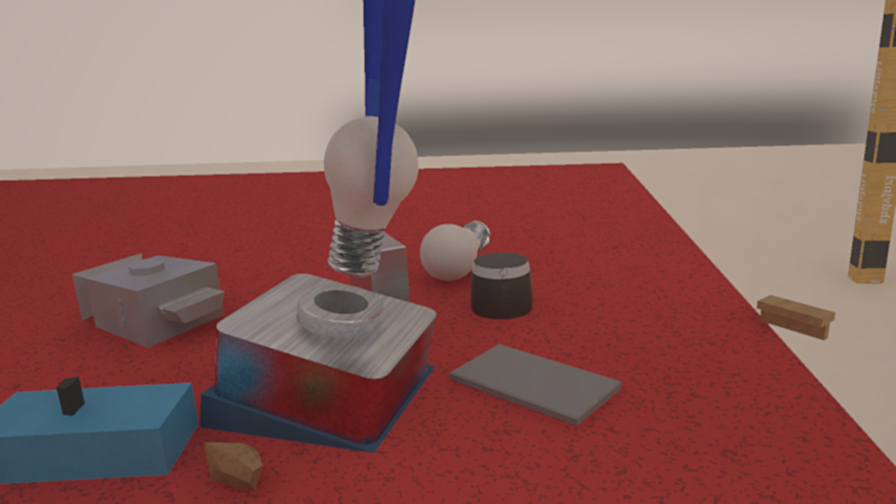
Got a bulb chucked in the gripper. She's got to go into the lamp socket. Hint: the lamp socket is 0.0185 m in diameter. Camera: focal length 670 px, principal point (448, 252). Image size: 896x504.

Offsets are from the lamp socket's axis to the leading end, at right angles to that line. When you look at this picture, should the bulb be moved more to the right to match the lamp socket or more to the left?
left
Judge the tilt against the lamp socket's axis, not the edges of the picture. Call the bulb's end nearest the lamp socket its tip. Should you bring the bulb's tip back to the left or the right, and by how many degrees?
The right, 4°
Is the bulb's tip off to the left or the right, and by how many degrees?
The left, 4°
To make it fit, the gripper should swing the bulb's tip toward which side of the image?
Right
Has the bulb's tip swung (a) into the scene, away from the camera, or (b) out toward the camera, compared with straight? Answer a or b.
a
